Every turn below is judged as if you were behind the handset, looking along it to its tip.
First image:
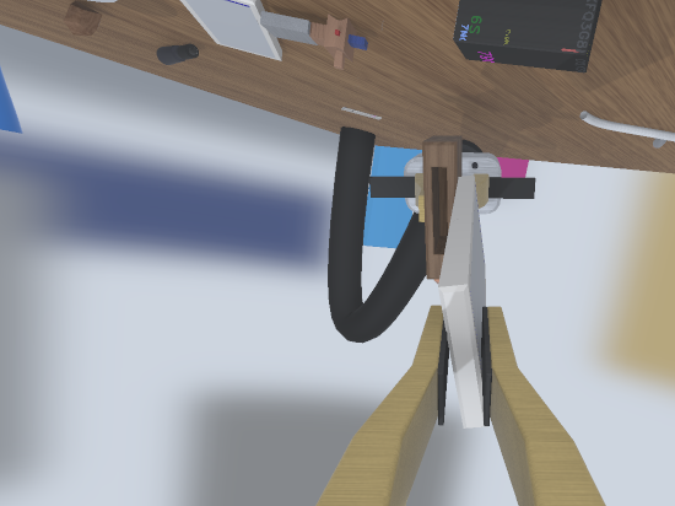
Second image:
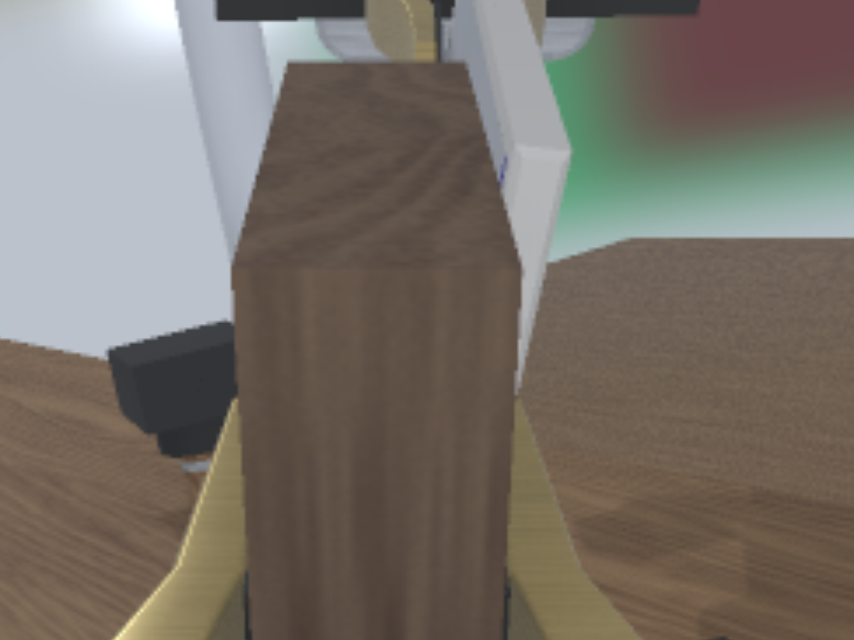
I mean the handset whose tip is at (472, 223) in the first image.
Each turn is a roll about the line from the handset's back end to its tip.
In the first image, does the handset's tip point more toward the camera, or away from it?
away

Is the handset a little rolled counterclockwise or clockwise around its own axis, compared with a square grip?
counterclockwise
